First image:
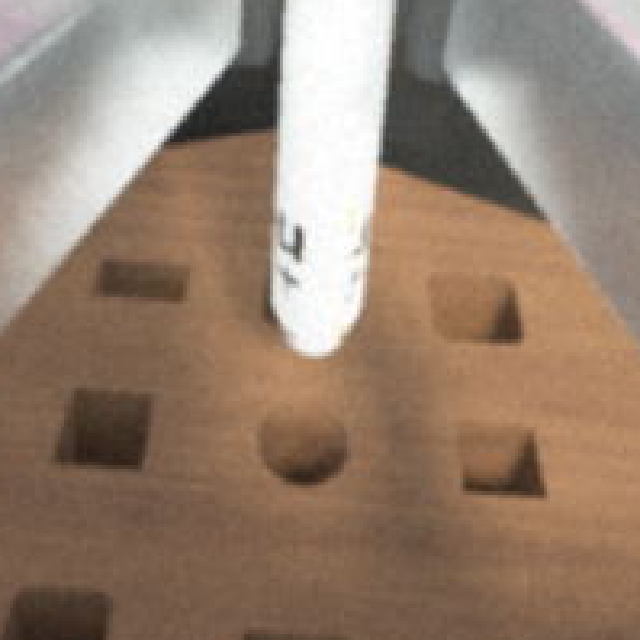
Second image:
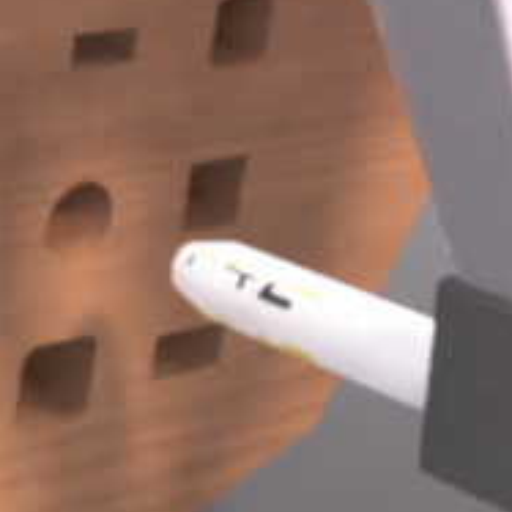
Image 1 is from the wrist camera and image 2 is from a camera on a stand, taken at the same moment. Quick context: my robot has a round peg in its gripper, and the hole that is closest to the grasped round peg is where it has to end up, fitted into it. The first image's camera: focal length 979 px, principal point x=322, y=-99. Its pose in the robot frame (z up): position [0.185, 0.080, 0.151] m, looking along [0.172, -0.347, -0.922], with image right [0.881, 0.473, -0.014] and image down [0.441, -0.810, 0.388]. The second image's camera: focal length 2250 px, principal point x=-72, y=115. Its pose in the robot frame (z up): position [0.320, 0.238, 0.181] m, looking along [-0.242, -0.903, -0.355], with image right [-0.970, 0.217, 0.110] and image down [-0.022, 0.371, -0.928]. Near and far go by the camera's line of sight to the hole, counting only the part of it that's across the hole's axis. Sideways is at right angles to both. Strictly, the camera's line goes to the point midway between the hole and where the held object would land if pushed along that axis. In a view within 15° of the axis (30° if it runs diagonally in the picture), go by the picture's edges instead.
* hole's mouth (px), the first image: x=303, y=442
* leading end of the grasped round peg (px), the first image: x=314, y=329
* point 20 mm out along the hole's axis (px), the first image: x=318, y=315
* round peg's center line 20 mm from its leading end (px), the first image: x=324, y=196
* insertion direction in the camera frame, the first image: [-0.09, 0.92, 0.39]
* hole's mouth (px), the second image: x=79, y=221
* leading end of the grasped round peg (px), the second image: x=190, y=267
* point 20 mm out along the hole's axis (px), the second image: x=182, y=284
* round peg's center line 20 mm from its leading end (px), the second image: x=311, y=317
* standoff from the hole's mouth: 20.4 mm
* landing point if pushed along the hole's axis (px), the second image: x=84, y=203
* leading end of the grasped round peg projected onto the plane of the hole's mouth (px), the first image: x=299, y=460
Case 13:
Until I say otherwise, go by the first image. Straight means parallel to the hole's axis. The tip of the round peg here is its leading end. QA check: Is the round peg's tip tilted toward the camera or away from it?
The tip is tilted 6.8° away from the camera.
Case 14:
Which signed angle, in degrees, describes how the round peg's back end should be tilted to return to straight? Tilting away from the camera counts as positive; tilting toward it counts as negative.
+6.8°
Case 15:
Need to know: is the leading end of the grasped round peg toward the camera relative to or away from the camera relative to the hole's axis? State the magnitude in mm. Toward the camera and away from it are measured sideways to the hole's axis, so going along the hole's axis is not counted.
toward, 2.4 mm
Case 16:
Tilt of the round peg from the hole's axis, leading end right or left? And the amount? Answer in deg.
right, 1.4 degrees
